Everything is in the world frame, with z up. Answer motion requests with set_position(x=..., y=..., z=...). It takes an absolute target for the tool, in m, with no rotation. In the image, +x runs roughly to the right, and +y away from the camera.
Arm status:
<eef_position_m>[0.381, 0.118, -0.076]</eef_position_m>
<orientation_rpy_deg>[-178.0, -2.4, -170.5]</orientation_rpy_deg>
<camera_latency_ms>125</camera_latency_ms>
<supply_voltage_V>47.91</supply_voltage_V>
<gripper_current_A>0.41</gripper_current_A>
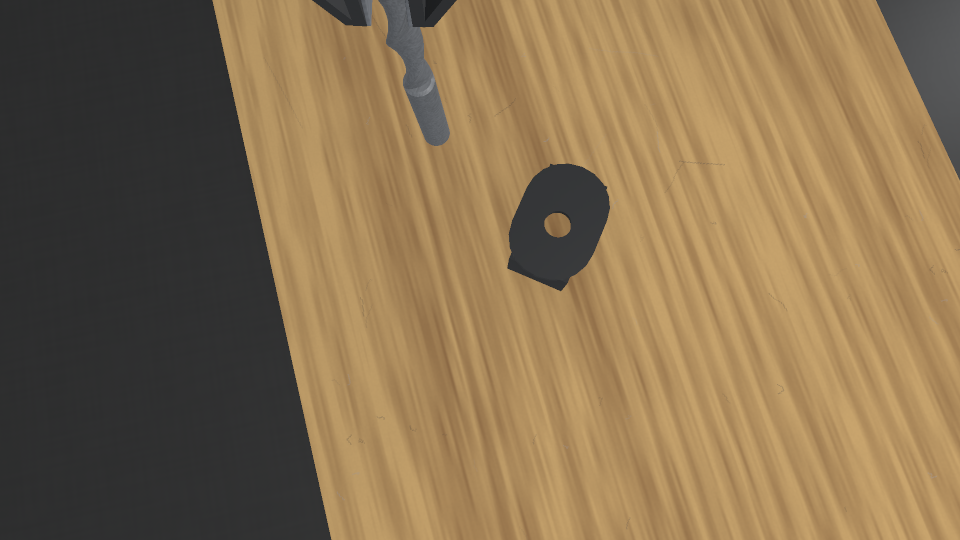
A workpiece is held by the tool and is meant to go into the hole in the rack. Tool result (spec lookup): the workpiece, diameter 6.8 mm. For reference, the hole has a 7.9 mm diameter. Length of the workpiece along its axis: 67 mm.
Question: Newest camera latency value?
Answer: 125 ms
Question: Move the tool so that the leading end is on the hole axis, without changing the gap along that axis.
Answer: set_position(x=0.417, y=0.106, z=-0.076)
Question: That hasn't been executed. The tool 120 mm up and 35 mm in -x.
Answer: set_position(x=0.346, y=0.118, z=0.044)
